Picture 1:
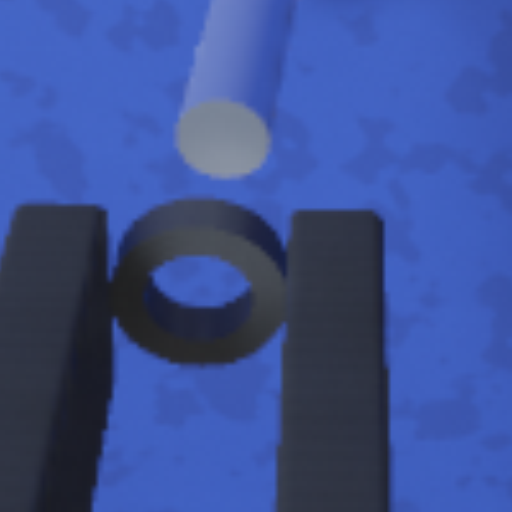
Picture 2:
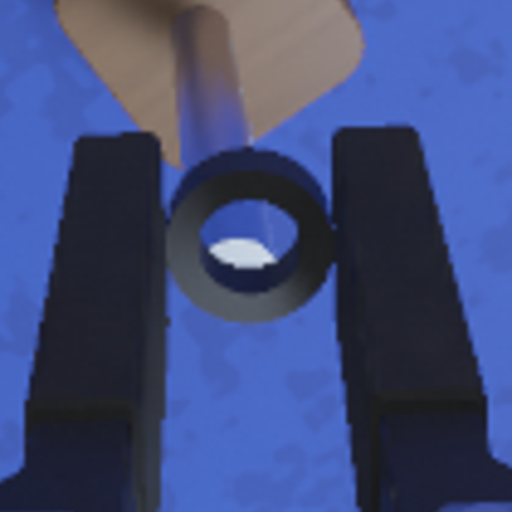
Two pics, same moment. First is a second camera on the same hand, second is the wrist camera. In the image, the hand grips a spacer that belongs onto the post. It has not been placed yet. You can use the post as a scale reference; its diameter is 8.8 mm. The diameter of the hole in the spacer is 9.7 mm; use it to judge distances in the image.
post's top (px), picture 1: [222, 139]
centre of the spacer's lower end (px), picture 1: [202, 265]
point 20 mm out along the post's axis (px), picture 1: [188, 285]
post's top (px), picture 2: [236, 279]
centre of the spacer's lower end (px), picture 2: [249, 221]
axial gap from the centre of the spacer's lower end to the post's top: 6 mm
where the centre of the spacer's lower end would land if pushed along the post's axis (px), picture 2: [243, 189]
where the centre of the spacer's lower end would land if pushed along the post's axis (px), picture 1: [212, 222]

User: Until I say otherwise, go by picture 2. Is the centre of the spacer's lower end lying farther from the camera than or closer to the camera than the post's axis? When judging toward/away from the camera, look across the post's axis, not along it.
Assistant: closer

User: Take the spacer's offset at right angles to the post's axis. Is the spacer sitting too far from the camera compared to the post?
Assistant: No

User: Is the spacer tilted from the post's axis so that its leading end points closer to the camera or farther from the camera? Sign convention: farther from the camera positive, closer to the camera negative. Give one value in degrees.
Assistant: -0.7

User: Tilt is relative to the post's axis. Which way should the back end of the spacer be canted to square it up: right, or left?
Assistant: It should be canted right.

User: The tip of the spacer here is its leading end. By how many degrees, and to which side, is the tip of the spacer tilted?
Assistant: 4.3° to the right

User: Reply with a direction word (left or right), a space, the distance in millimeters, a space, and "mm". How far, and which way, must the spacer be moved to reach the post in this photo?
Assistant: left 2 mm

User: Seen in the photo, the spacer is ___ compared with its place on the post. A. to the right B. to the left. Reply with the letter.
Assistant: A
